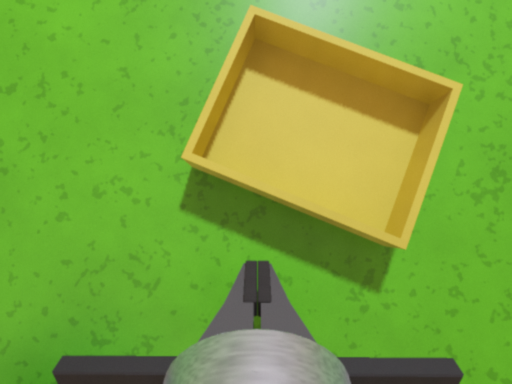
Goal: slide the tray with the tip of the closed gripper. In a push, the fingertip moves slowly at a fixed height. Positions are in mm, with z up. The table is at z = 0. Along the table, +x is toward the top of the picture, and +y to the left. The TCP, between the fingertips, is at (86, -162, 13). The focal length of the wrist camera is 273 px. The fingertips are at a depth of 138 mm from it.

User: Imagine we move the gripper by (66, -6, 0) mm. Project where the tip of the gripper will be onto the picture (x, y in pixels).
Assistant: (267, 141)

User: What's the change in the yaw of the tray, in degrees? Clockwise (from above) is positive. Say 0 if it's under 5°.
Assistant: 19
